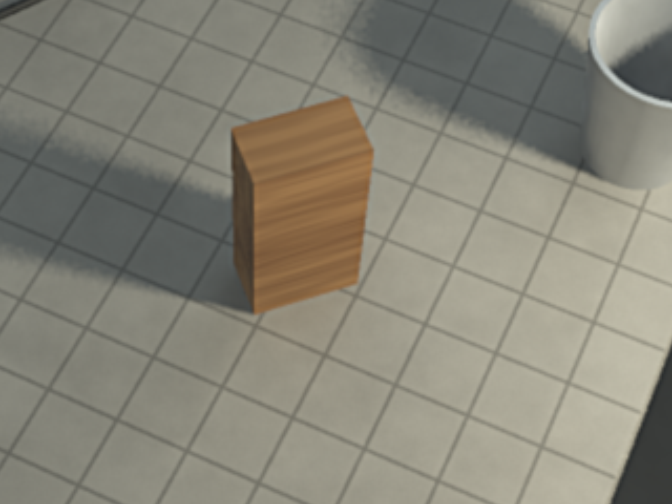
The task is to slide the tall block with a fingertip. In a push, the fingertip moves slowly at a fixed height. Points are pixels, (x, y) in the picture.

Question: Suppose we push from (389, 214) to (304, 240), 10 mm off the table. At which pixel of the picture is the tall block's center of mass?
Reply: (298, 211)

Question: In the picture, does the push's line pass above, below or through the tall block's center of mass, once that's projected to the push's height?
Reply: Above it

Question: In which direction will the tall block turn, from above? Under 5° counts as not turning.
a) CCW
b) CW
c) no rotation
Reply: a
